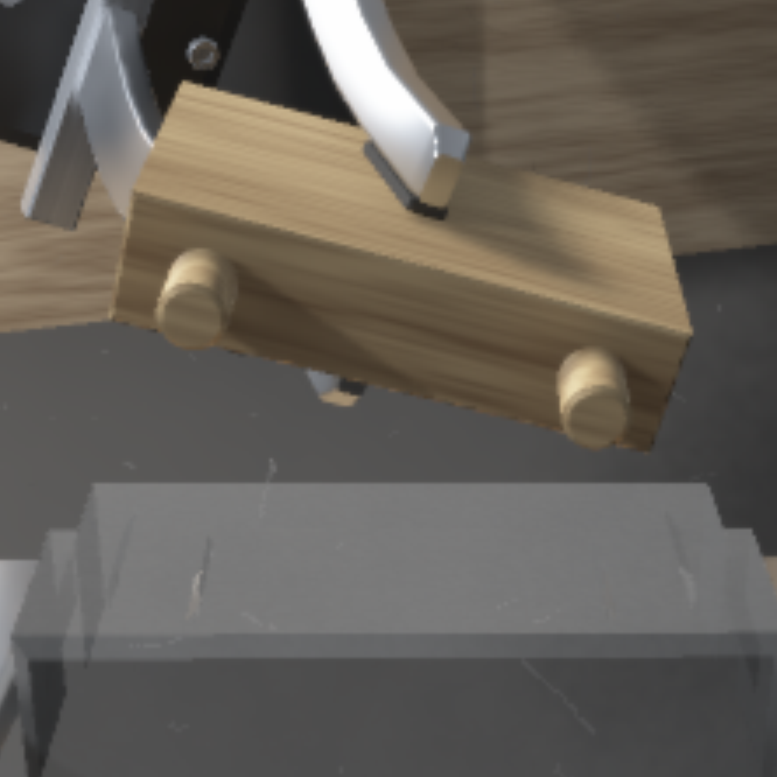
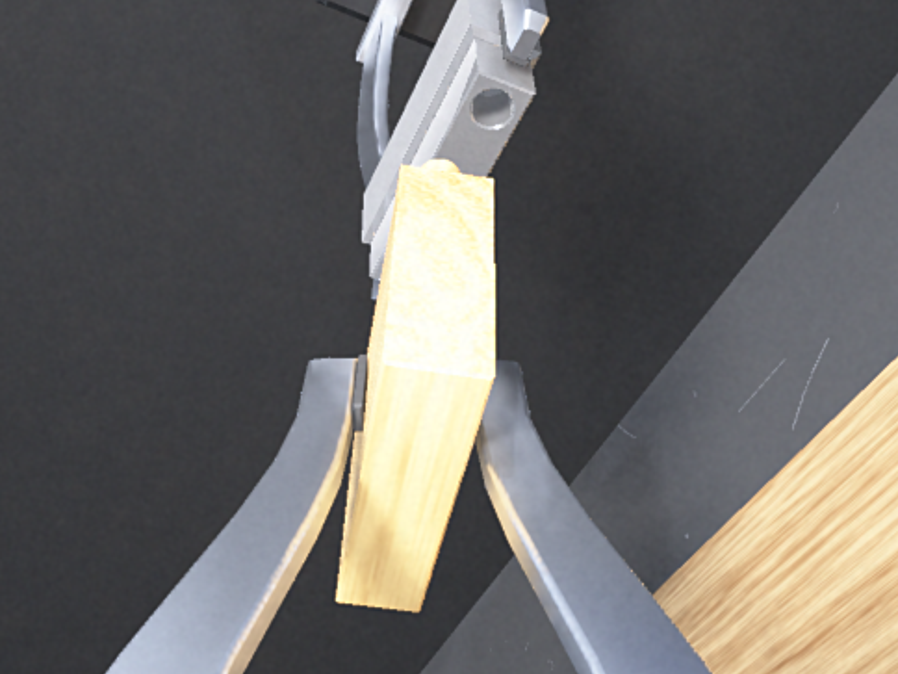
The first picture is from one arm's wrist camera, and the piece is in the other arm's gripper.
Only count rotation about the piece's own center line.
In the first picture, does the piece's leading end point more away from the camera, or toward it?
toward
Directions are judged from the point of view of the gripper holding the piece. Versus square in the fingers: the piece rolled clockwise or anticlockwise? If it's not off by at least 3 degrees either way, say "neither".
clockwise
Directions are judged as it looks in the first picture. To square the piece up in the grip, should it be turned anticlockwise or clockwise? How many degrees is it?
9 degrees clockwise
